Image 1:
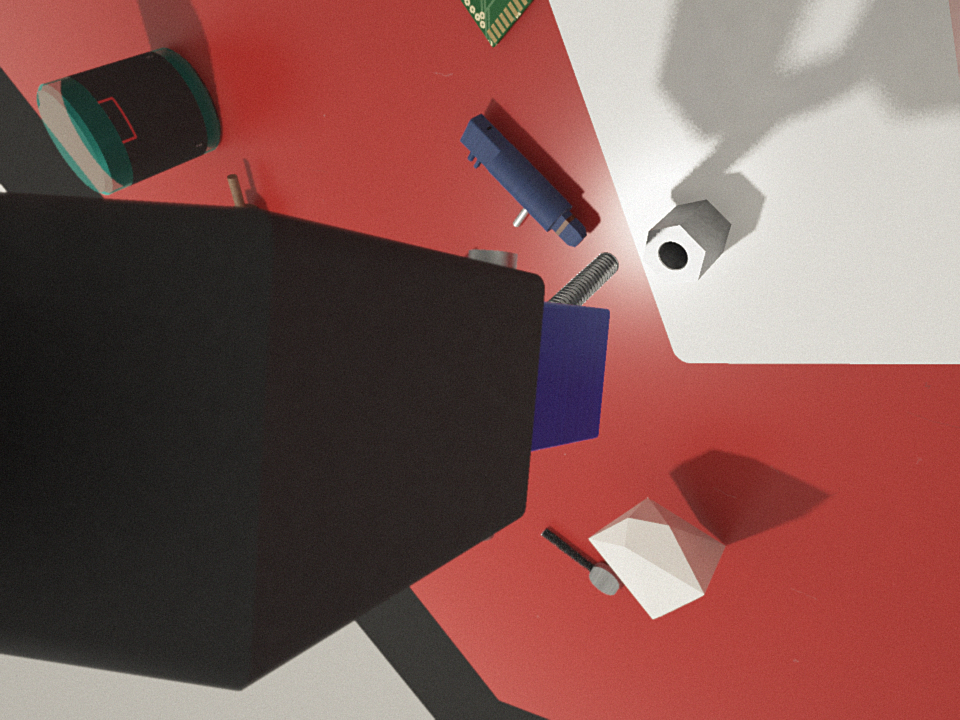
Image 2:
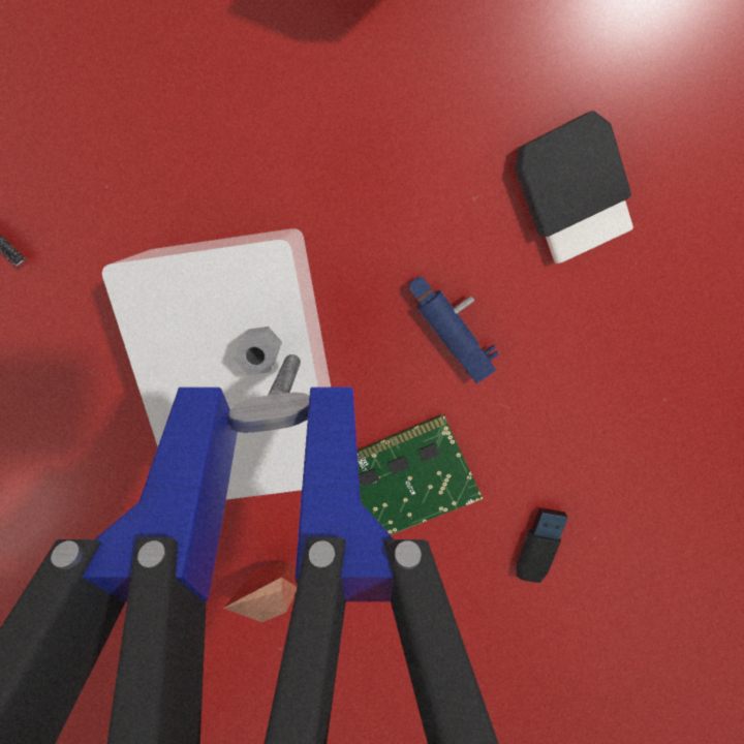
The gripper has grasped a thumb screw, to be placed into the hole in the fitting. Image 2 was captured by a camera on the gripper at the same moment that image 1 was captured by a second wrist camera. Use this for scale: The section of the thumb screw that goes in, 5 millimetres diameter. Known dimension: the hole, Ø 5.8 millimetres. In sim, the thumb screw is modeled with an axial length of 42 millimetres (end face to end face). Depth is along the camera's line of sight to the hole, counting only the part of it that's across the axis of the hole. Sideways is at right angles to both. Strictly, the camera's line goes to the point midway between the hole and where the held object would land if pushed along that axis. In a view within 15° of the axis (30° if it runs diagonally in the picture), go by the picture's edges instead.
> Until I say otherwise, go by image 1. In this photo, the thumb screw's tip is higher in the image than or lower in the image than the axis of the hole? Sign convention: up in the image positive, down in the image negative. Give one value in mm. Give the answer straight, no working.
7.6
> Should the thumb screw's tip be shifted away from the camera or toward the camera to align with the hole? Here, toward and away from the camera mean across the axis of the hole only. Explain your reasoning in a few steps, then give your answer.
Image 1: tip at (608, 262), hole at (672, 256)
Image 2: tip at (292, 361), hole at (255, 356)
Let g be the gap along the axis, d the offset away from image 1's camera, and s the offset downward in image 1
s ≈ -7.6 mm
In image 1 it looks 9.1 mm out along the axis: 0.61 g + 0.79 d + 0.04 s = 9.1
In image 2 it looks -4.1 mm out along the axis: 0.38 g - 0.87 d - 0.31 s = -4.1
Solving: g = 3.7 mm, d = 9.0 mm
Answer: toward
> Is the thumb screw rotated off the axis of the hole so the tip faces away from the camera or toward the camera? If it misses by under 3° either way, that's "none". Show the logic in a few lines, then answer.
If it were straight, the thumb screw would be seen about 42° from end-on
It's seen about 42° from end-on
Its tail end leans 42 - 42 = 0°
Answer: none
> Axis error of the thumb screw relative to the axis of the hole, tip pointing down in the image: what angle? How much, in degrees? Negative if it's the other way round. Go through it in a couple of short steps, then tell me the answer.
Tip at (608, 262)
10 mm back along its center line: (582, 287)
If it were straight, that would be at (581, 286)
The difference has a component of 0.6 px down in the image
At about 5.28 px/mm, that's 0.6 / 5.28 = 0.1 mm
Its tail end leans asin(0.1 / 10) = 1° that way, so its tip points up in the image
Answer: -1
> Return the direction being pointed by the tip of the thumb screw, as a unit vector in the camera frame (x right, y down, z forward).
[0.62, -0.55, 0.56]
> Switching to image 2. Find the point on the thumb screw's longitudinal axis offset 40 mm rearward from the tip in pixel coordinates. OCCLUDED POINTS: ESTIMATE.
(267, 420)
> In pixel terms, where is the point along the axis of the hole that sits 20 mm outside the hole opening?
(240, 380)
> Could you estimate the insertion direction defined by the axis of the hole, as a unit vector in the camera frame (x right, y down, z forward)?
[-0.01, -0.36, 0.93]
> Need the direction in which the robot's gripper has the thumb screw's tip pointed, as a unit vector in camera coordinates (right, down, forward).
[0.00, -0.35, 0.94]
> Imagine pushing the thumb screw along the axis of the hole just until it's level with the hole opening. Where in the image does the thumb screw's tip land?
(294, 357)
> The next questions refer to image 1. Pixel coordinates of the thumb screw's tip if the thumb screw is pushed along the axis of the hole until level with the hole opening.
(618, 253)
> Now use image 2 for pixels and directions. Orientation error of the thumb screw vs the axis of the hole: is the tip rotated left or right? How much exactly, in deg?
right, 1°
